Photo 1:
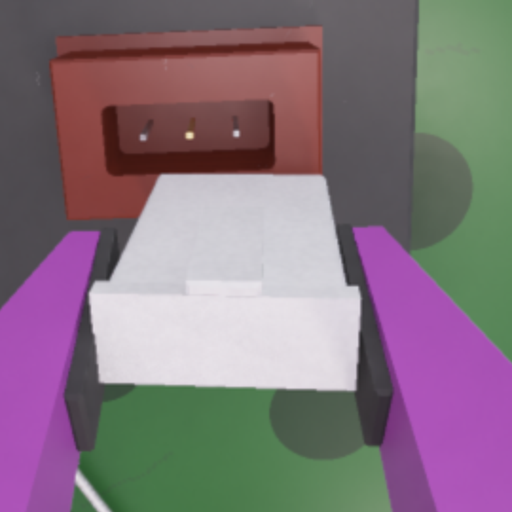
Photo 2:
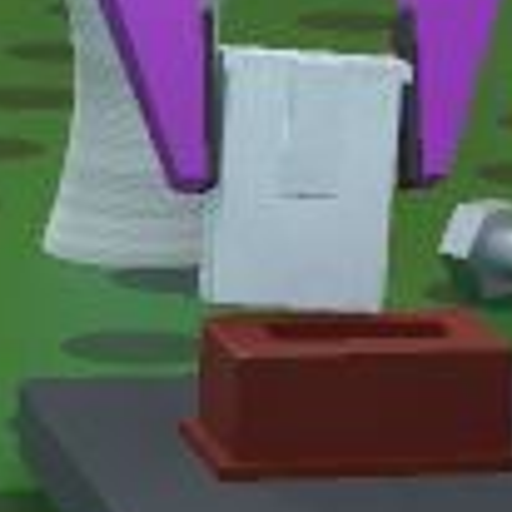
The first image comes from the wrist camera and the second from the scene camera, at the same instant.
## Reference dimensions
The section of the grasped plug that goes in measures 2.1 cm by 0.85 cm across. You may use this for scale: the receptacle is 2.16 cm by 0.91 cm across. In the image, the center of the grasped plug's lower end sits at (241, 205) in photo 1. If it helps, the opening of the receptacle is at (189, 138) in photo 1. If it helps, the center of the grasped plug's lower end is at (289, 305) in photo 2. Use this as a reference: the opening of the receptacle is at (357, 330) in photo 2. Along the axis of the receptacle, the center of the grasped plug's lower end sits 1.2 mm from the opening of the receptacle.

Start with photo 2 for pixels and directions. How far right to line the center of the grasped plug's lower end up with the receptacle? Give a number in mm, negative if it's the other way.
8
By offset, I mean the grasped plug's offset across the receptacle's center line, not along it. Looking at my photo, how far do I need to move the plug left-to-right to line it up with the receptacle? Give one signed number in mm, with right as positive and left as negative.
+8 mm
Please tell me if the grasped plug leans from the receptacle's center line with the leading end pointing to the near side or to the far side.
Near side
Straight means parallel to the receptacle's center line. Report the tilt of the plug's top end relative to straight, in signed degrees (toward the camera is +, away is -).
-5°
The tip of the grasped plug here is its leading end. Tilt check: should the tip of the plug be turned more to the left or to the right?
right
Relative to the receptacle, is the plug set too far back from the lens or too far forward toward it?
Too far back from the lens, 7 mm.
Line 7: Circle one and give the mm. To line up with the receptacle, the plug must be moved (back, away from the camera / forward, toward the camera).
Forward, toward the camera, 7 mm
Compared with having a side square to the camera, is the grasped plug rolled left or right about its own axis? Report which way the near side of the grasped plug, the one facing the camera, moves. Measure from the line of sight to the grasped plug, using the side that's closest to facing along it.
Right
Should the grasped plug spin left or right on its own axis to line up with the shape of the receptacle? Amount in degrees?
Right, 2 deg
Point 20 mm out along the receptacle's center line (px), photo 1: (179, 183)
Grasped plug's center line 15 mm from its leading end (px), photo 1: (234, 260)
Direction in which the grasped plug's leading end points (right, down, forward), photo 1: [0.07, -0.34, 0.94]
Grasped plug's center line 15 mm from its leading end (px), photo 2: (300, 179)
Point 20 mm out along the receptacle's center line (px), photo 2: (362, 163)
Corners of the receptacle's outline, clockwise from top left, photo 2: (259, 323), (437, 319), (455, 336), (275, 341)
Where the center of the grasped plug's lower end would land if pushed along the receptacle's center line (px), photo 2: (289, 315)
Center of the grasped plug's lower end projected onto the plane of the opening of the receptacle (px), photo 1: (241, 202)
